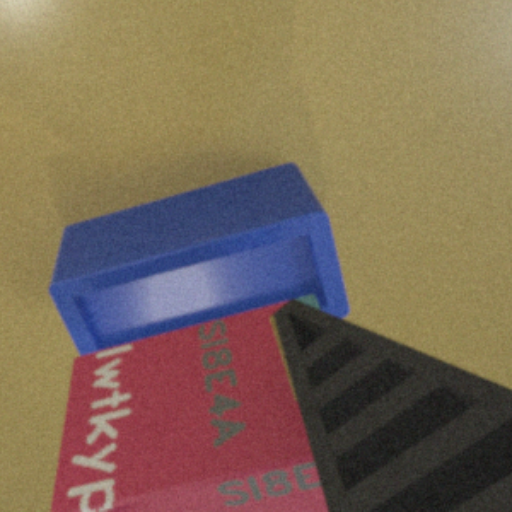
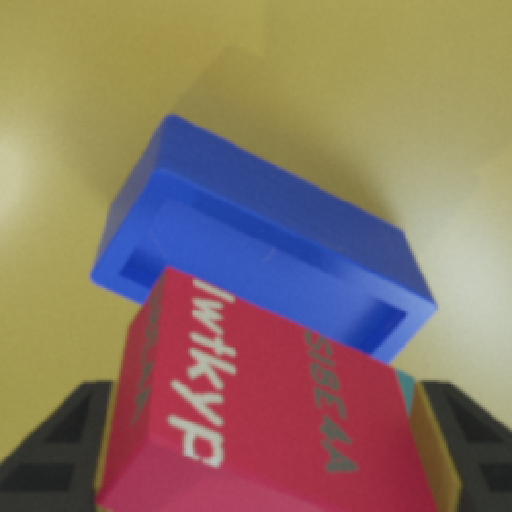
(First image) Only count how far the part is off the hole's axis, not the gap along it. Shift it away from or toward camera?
Away

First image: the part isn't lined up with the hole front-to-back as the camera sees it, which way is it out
forward, toward the camera

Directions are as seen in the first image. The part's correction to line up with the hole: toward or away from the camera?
Away

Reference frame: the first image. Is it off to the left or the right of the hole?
left

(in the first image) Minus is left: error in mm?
-1.4 mm

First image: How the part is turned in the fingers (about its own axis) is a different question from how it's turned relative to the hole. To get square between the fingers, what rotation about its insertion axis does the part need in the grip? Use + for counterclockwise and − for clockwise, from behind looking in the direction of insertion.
29°
